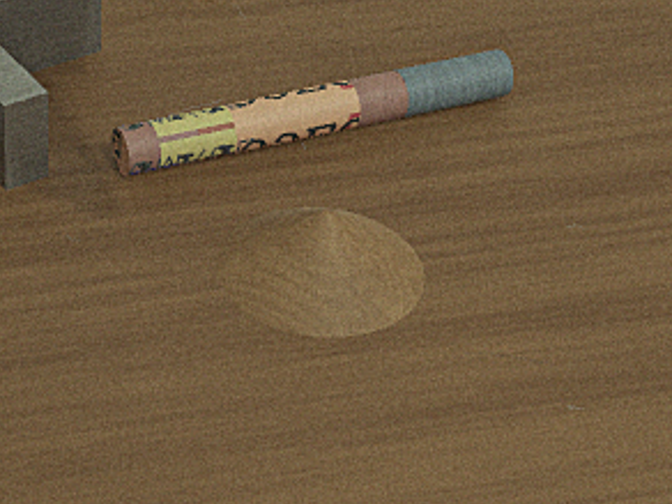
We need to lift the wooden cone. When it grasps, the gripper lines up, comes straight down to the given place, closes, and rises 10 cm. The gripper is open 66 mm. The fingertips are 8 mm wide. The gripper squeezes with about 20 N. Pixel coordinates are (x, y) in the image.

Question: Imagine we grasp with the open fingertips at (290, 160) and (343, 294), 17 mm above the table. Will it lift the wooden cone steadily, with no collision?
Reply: No
